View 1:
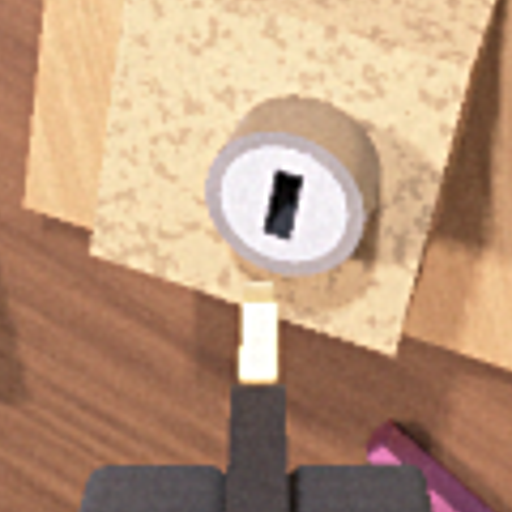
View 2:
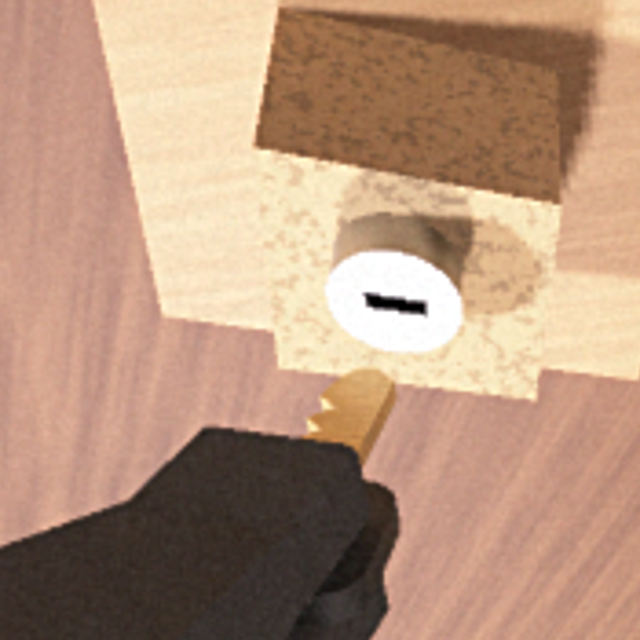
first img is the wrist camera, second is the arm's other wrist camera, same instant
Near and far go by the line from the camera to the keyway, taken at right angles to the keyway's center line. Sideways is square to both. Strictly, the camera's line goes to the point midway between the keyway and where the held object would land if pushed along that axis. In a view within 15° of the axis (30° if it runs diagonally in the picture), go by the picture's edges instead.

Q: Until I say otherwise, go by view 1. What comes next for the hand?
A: Swing the held key's rear end 13.0° to the left and 13.8° away from the viewer, pivoting on its tip. Twist it 10.4° clockwise, as seen from its rear end. Shift the held key 1.9 mm to the left and 2.9 mm away from the viewer. Then push it straight in.
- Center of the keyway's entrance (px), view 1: (283, 205)
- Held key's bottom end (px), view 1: (259, 292)
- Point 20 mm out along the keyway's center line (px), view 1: (220, 321)
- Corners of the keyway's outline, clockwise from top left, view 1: (275, 167), (304, 176), (290, 242), (262, 232)
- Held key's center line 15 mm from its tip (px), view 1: (258, 386)
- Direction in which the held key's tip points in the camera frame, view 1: [-0.04, -0.26, 0.96]
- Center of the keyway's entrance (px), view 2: (395, 304)
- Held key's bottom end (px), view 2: (369, 377)
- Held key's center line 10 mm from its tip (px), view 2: (349, 413)
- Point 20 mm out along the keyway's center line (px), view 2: (388, 407)
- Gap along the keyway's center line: 17.3 mm
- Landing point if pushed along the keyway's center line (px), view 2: (377, 287)
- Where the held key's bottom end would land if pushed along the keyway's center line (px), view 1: (309, 193)
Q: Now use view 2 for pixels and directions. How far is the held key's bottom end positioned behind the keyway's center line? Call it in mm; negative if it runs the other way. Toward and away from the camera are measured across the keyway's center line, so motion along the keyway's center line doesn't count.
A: -2.3
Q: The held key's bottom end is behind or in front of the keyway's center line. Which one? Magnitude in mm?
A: 2.3 mm in front
